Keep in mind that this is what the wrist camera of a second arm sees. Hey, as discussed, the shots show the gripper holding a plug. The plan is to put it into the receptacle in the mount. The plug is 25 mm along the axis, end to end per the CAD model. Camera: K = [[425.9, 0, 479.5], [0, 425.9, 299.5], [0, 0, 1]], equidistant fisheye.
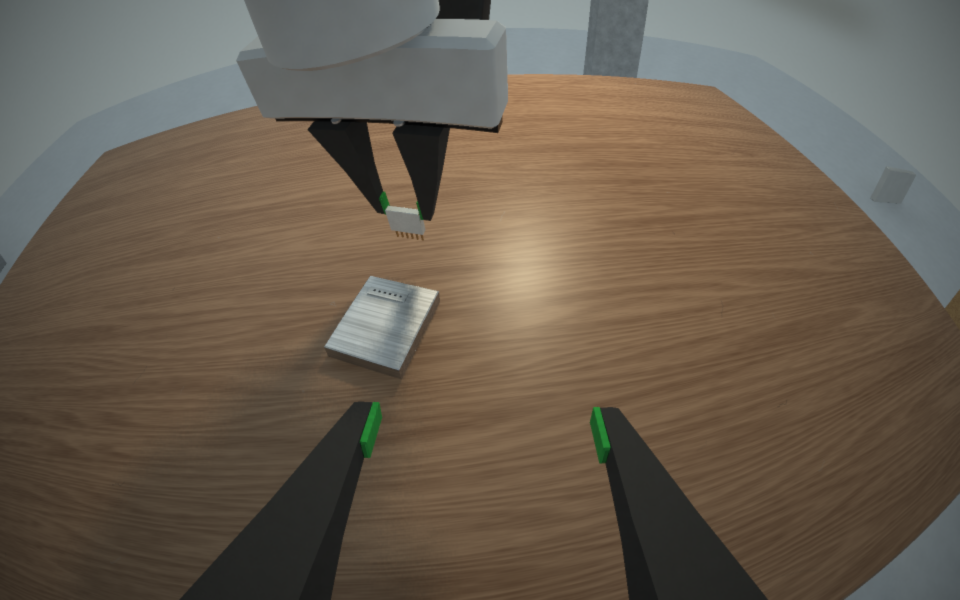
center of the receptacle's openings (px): (387, 293)
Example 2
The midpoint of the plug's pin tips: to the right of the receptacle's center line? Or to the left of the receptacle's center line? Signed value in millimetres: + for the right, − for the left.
20.2
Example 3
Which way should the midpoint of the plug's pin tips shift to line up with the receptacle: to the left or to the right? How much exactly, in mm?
20.2 mm left
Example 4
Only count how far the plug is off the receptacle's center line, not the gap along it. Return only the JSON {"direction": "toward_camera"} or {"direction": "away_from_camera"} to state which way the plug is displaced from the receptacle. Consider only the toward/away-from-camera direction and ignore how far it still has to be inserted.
{"direction": "away_from_camera"}
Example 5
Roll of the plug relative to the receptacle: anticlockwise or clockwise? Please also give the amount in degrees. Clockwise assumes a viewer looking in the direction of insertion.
2 deg anticlockwise
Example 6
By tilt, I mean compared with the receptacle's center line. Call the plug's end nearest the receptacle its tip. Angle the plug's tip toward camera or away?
toward
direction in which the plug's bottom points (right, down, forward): [0.06, 0.56, 0.83]
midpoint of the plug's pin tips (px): (410, 238)
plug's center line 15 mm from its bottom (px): (406, 221)
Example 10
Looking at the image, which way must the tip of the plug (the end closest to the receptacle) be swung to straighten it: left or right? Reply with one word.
left
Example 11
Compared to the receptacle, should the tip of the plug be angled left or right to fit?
Left.
